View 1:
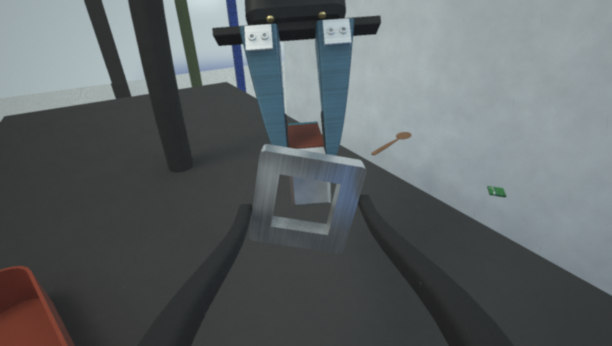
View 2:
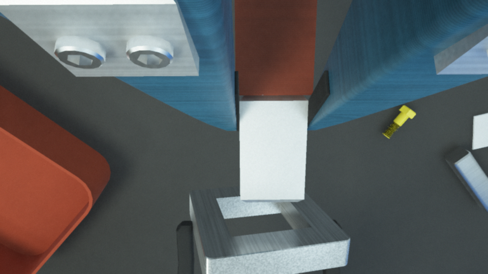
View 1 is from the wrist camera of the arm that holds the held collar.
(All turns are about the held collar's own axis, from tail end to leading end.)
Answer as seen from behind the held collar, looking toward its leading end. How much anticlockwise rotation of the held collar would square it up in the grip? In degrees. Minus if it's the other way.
14
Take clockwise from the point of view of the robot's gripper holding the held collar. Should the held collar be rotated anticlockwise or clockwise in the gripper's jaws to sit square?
anticlockwise
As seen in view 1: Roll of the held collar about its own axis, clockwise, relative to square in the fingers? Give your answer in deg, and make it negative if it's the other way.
14
